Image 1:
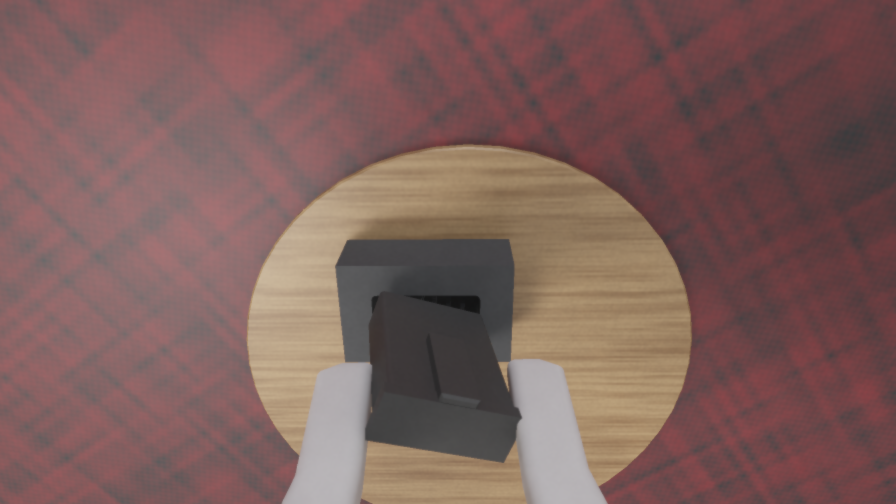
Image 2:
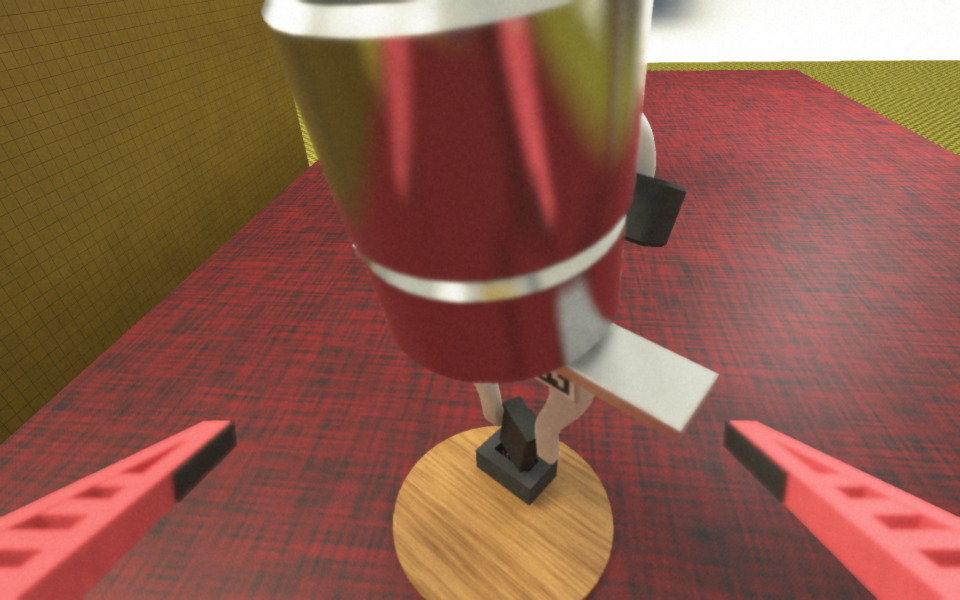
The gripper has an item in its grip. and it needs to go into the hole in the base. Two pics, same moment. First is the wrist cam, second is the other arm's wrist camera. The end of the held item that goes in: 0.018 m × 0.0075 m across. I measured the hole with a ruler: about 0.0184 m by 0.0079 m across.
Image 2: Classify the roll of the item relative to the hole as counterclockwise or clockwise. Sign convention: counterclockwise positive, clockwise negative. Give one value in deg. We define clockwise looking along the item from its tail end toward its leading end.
-21
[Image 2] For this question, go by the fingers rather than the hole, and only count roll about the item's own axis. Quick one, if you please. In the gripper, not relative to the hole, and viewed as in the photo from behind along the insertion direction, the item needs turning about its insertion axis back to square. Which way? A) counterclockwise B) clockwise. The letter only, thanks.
A
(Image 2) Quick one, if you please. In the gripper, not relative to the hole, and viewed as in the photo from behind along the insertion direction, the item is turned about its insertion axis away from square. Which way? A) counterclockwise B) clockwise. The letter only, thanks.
B
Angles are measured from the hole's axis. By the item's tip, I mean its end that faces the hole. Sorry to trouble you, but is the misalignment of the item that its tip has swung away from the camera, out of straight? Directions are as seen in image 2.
Yes
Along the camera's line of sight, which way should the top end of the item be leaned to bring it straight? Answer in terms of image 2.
Away from the camera
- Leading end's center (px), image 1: (425, 320)
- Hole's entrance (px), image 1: (426, 316)
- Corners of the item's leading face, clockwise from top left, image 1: (381, 289), (482, 313), (466, 348), (367, 326)
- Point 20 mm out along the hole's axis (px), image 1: (418, 389)
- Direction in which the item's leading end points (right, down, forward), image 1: [-0.15, -0.45, 0.88]
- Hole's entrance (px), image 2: (516, 454)
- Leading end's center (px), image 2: (516, 452)
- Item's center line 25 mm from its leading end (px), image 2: (523, 418)
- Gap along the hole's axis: 1.6 mm
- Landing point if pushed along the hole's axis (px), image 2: (516, 454)
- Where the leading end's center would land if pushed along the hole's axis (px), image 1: (426, 315)
